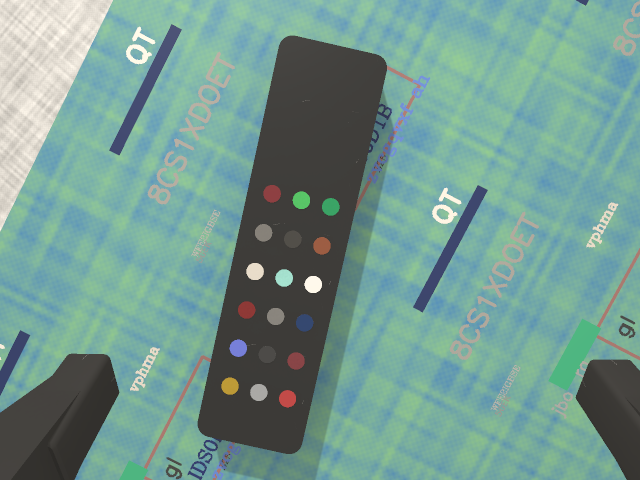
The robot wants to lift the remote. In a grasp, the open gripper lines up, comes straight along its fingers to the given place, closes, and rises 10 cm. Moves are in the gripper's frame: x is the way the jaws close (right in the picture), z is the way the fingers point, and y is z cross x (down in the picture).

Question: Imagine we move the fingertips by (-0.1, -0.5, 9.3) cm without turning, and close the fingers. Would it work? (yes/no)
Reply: no
